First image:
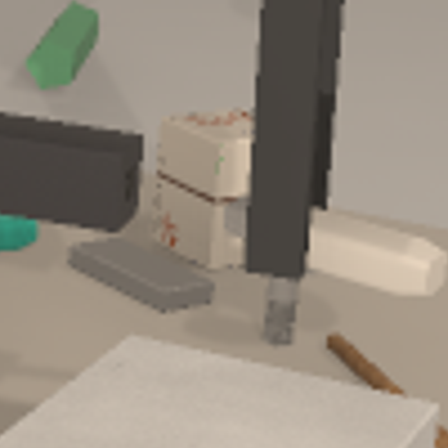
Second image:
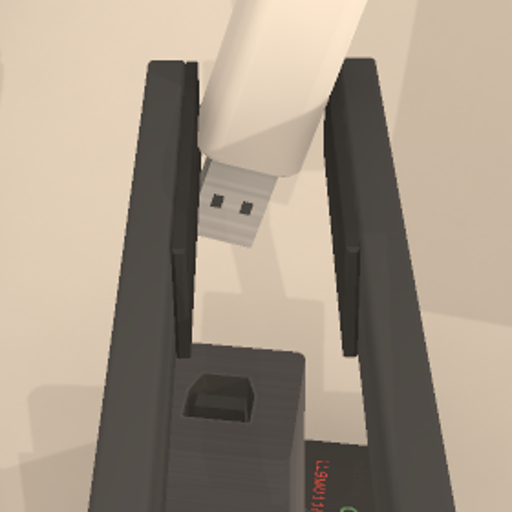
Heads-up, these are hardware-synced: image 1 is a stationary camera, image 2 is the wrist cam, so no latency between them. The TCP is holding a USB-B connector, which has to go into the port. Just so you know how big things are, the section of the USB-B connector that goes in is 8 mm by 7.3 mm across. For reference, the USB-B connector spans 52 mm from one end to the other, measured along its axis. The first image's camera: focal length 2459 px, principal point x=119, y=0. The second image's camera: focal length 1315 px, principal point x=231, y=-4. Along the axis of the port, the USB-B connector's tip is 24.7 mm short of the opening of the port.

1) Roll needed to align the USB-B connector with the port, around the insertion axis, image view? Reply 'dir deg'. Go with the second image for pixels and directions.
cw 8
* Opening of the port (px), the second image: x=220, y=397
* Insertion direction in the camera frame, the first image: [-0.96, -0.14, 0.25]
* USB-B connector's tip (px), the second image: x=218, y=222
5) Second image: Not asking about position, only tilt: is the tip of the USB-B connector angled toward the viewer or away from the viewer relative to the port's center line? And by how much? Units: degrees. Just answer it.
2° away
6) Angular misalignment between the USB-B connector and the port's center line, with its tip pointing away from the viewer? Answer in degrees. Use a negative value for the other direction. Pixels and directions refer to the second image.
2
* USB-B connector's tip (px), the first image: x=232, y=215
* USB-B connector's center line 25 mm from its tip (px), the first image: x=328, y=242
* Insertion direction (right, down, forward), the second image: [0.02, 0.89, 0.45]
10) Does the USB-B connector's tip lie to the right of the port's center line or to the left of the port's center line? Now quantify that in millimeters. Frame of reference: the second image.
0.5 mm right
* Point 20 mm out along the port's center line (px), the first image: x=214, y=197
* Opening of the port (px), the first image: x=129, y=183
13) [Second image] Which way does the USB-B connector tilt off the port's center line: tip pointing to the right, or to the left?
Left
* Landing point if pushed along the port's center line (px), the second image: x=223, y=377
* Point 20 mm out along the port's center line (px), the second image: x=216, y=271
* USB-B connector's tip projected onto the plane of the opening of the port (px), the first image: x=128, y=198
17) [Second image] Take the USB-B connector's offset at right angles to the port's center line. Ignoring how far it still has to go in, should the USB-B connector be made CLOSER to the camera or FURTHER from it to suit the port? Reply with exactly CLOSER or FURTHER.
CLOSER
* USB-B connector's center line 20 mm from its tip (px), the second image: x=267, y=88
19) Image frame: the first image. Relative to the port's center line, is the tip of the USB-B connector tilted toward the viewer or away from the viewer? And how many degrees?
17° away
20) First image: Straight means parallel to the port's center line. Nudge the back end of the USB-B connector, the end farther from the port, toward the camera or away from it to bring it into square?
Away from it
